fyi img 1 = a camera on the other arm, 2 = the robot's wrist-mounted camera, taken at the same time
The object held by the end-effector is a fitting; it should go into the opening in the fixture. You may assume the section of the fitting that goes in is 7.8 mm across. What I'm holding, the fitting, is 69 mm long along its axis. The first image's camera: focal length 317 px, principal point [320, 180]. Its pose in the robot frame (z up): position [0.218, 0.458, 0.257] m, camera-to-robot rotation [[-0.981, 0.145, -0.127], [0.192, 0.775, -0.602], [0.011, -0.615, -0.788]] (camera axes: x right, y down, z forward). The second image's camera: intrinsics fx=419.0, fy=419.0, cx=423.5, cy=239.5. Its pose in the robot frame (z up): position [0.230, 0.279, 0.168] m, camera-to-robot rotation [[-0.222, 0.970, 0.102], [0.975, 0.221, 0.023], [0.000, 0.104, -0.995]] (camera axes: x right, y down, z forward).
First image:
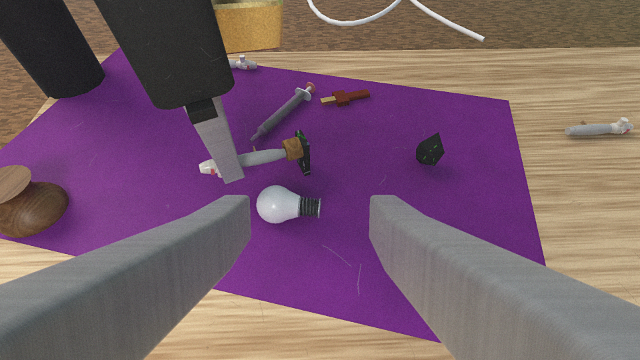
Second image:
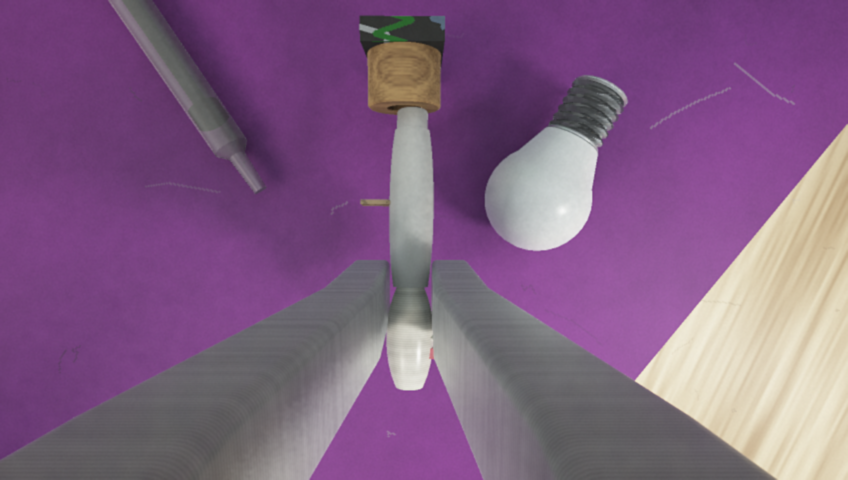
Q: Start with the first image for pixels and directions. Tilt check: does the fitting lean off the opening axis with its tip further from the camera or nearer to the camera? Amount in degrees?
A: 6 deg further

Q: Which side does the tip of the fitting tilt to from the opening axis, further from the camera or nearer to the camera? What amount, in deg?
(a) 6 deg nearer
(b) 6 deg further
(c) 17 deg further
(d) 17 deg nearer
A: b

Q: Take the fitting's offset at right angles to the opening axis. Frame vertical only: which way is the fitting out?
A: Toward the bottom

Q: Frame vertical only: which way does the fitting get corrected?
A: Toward the top

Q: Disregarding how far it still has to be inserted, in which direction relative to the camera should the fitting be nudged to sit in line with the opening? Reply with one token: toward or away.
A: away

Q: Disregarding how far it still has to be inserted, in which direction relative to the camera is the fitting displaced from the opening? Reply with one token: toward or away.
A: toward
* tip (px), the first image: [284, 152]
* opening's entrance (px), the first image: [285, 151]
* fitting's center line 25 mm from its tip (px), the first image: [256, 158]
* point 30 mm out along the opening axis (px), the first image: [251, 161]
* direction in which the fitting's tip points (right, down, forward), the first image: [0.91, -0.21, 0.37]
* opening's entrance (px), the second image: [404, 108]
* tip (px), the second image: [412, 112]
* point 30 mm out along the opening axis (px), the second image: [404, 224]
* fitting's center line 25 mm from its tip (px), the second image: [411, 208]
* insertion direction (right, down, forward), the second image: [0.00, -0.99, -0.10]
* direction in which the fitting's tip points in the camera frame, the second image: [0.01, -1.00, 0.05]
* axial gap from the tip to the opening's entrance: 0.10 cm
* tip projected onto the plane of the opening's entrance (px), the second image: [412, 108]
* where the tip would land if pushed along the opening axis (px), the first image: [285, 152]

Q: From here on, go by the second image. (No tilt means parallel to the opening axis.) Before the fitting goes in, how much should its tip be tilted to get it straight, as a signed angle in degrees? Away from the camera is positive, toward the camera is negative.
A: -9°

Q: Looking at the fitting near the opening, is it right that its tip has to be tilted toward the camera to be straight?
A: Yes
